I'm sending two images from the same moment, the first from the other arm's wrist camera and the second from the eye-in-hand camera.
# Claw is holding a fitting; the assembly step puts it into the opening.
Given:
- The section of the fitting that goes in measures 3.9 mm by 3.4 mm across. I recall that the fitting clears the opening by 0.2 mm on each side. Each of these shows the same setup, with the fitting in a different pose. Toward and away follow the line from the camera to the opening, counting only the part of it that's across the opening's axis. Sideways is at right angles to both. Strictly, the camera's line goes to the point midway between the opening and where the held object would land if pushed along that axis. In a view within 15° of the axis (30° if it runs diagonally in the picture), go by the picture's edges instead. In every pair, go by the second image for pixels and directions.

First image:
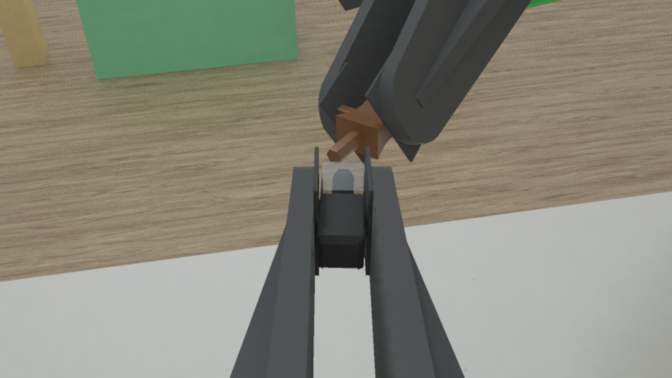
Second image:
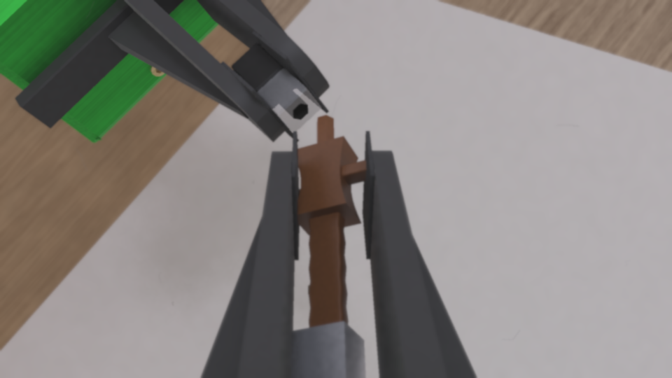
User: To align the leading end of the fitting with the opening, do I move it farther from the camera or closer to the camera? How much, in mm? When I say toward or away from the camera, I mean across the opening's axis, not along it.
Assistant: closer, 0.1 mm

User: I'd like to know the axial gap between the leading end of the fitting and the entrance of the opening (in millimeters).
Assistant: 7.0 mm

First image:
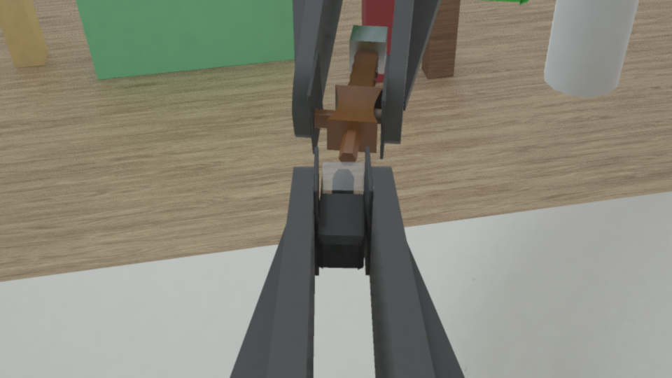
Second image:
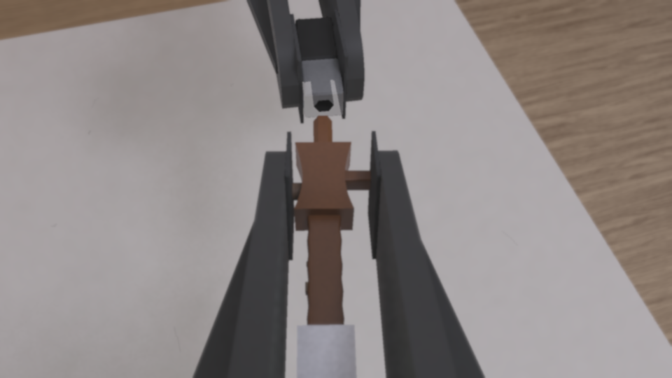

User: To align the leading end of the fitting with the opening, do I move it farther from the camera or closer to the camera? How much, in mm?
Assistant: farther, 1.1 mm

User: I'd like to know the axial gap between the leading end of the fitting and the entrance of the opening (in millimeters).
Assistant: 4.8 mm

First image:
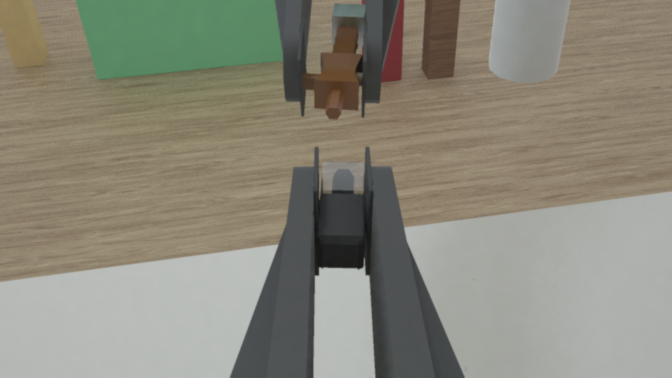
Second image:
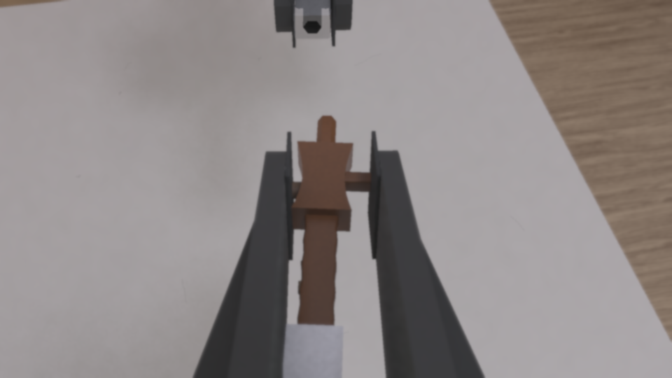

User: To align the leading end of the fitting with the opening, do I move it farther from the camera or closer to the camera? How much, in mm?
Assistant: closer, 1.0 mm

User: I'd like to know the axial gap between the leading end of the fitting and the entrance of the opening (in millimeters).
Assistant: 26.9 mm
